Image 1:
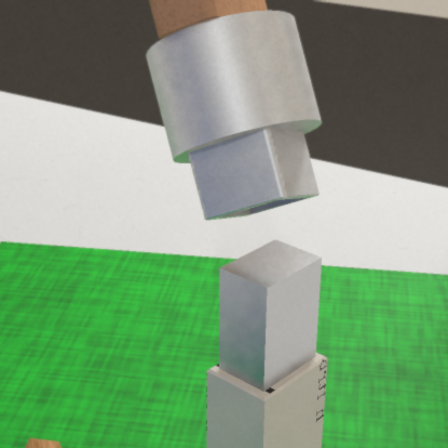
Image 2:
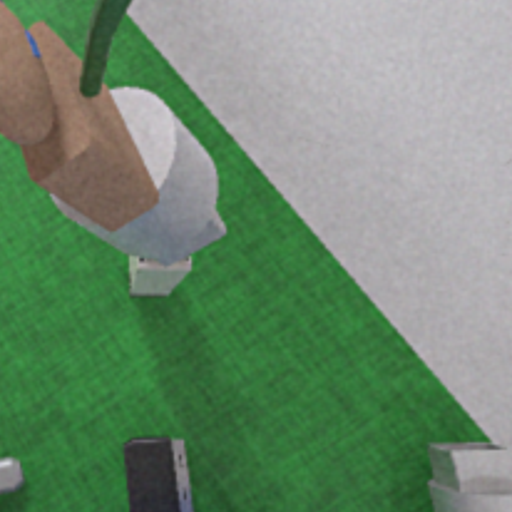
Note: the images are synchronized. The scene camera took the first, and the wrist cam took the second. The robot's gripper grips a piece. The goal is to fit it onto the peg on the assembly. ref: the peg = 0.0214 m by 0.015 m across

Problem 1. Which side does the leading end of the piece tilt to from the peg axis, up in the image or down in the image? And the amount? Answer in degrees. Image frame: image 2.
10° down
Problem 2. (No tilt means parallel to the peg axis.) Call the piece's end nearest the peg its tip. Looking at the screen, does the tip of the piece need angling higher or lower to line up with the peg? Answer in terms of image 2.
Higher
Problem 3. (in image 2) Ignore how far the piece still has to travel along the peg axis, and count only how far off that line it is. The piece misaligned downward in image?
Yes
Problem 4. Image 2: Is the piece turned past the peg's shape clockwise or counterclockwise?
counterclockwise
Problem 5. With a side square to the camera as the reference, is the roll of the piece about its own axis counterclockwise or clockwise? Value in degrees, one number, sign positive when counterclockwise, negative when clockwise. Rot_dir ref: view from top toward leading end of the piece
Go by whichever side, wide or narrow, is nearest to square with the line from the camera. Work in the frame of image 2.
-19
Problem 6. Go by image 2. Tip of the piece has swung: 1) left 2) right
2
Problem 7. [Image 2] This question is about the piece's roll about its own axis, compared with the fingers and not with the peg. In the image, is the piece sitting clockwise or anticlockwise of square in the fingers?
anticlockwise
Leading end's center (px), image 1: (264, 207)
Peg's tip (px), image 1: (271, 262)
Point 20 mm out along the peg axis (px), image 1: (274, 187)
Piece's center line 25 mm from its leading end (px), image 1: (237, 104)
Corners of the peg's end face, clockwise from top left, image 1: (219, 267), (275, 239), (321, 257), (267, 288)
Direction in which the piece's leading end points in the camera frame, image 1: [0.25, 0.97, -0.01]
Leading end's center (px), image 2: (177, 214)
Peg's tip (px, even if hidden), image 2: (170, 215)
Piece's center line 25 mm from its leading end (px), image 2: (137, 180)
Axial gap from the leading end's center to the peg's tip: 16 mm
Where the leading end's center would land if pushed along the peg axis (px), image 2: (172, 226)
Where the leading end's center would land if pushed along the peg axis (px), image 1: (262, 268)
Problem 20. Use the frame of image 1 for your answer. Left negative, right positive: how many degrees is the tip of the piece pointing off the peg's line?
16°
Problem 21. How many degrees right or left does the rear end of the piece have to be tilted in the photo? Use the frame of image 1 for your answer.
16° right.
